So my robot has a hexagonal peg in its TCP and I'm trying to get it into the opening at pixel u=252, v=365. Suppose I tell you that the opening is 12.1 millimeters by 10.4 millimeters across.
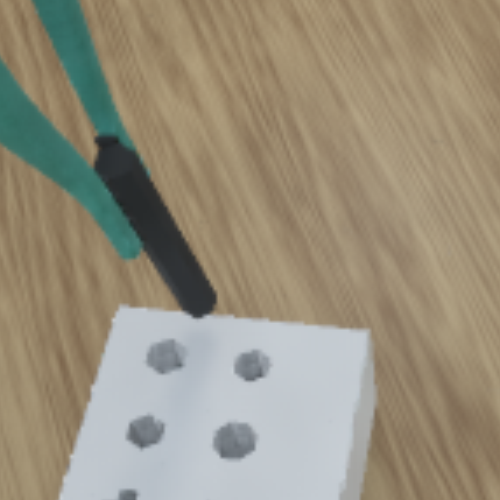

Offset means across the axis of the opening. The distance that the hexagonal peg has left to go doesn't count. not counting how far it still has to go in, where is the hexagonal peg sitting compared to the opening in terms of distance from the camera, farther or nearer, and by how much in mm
farther, 21.3 mm
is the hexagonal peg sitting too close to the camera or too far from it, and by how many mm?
too far from the camera, 21.3 mm
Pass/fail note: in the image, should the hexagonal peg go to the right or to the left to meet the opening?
To the right
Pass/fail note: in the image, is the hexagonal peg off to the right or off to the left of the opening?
Off to the left
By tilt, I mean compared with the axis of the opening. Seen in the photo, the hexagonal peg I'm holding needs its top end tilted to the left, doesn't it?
No
